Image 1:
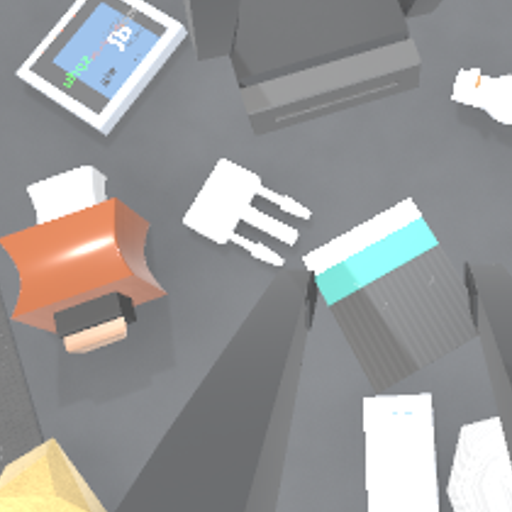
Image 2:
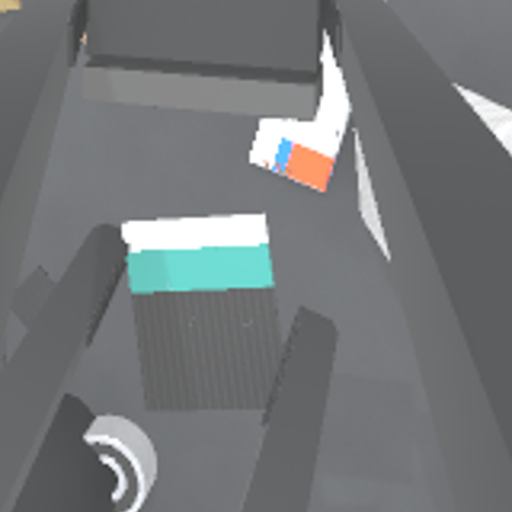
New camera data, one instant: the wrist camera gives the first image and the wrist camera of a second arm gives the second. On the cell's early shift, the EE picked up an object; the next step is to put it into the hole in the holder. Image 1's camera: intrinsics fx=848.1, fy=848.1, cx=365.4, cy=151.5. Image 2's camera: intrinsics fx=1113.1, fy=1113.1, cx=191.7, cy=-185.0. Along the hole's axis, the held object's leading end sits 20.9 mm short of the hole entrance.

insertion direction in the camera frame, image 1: [-0.31, -0.89, 0.34]
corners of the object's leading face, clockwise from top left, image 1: [303, 257], [409, 198], [409, 200], [304, 258]
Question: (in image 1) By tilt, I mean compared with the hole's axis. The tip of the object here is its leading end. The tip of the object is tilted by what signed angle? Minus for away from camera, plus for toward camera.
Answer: -8°
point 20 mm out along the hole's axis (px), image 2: [202, 241]
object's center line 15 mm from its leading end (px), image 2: [206, 324]
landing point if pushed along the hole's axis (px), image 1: [322, 124]
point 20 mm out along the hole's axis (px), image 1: [372, 204]
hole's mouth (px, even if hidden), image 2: [204, 99]
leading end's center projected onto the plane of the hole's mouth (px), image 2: [194, 78]
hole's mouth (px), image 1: [336, 100]
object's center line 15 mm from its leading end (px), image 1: [398, 299]
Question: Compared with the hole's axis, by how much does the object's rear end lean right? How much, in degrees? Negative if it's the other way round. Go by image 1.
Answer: 11
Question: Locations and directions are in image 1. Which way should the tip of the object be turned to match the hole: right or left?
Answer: Right
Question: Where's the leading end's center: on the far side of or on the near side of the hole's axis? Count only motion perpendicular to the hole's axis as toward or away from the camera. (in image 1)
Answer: far side
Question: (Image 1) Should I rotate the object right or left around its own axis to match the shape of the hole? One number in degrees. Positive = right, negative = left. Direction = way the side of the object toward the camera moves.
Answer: 4
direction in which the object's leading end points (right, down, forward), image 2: [-0.13, -0.99, 0.09]
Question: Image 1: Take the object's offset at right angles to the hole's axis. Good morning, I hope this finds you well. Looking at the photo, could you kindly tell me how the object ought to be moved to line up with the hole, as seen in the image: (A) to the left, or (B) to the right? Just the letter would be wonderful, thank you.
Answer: B
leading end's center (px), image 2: [192, 218]
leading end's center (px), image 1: [357, 228]
